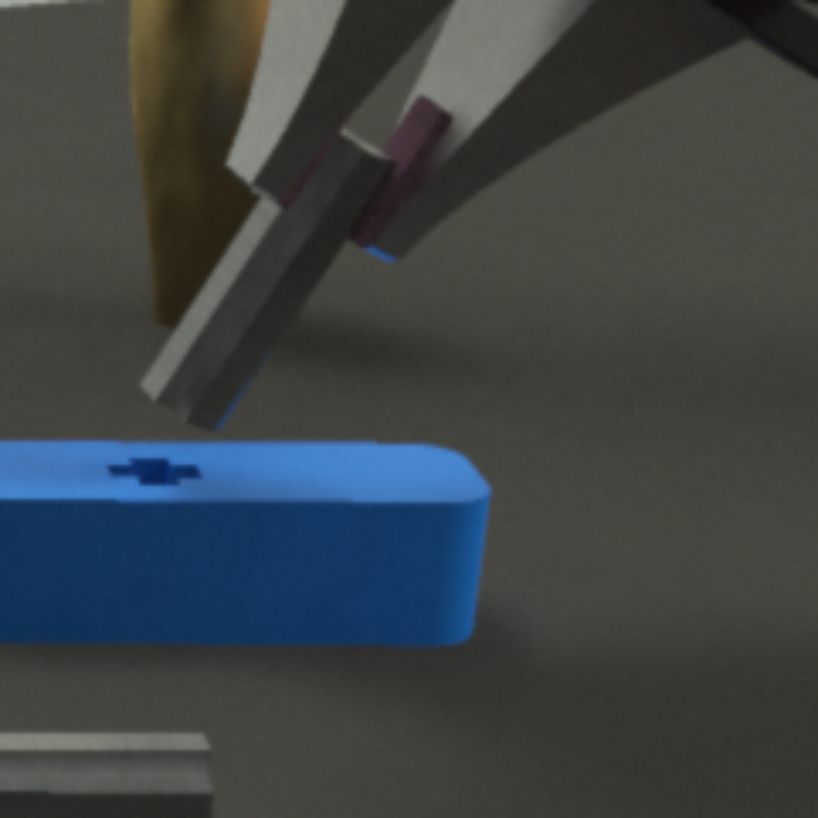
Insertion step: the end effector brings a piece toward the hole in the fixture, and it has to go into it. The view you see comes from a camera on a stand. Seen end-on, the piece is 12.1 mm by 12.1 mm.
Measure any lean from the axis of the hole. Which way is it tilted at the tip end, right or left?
left
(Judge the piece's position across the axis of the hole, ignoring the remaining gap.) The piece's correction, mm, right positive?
-3 mm
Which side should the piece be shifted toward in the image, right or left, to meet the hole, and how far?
Left, 3 mm
